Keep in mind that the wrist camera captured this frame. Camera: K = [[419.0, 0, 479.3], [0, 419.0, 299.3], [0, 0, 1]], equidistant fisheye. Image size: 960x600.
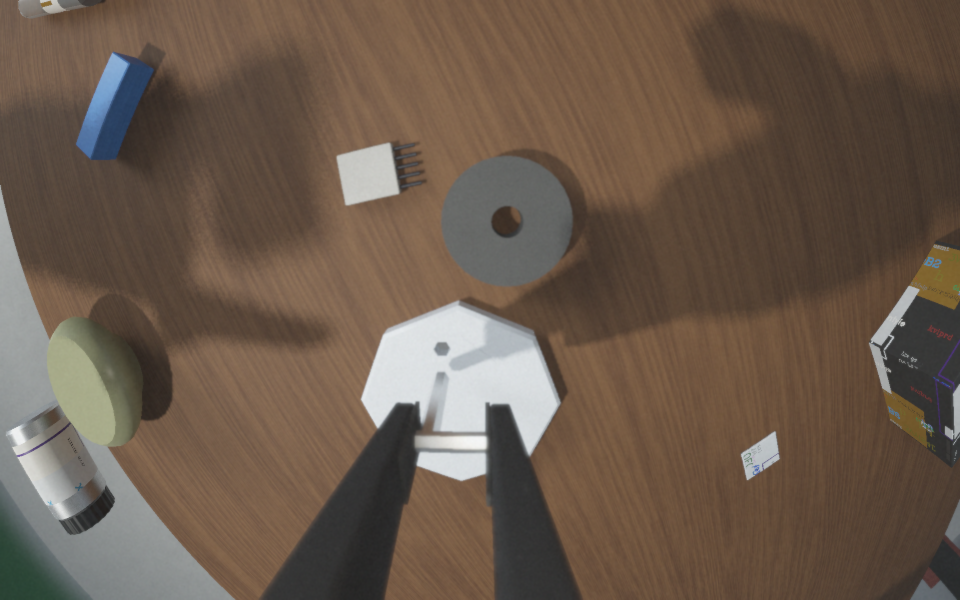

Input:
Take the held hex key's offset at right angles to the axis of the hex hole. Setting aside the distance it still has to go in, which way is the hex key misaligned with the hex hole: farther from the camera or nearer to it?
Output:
Farther
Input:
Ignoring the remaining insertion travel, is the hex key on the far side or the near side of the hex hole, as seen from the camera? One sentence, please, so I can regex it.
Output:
It is on the far side.
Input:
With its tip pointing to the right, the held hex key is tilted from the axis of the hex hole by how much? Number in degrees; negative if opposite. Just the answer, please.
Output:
0
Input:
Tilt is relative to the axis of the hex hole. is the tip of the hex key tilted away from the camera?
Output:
yes
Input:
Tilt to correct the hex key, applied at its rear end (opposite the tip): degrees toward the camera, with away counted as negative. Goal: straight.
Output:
-3°
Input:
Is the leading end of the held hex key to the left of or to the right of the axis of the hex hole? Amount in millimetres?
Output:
Right, 2.1 mm
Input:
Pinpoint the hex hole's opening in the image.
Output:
(442, 349)
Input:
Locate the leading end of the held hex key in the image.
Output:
(441, 377)
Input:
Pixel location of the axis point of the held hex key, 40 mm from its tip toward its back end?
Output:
(428, 435)
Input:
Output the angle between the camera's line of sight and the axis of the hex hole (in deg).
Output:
23°
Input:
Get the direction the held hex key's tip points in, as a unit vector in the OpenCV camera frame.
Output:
[0.00, -0.21, 0.98]
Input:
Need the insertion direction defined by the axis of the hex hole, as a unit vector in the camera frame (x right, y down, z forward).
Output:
[0.02, -0.26, 0.96]
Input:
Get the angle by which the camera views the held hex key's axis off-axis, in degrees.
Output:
24°
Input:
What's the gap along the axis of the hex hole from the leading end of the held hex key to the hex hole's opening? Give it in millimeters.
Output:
7.8 mm
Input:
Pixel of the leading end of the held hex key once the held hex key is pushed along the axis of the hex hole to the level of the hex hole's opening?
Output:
(443, 368)
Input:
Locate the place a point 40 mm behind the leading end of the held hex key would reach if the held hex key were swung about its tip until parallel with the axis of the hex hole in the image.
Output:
(426, 440)
